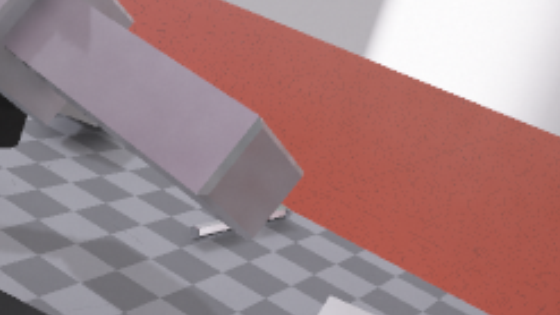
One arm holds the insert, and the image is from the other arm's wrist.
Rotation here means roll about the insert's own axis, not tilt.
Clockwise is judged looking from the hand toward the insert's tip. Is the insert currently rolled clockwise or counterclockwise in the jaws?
counterclockwise

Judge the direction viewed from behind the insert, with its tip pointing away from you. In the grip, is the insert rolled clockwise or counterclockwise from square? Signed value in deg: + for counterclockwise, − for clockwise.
31
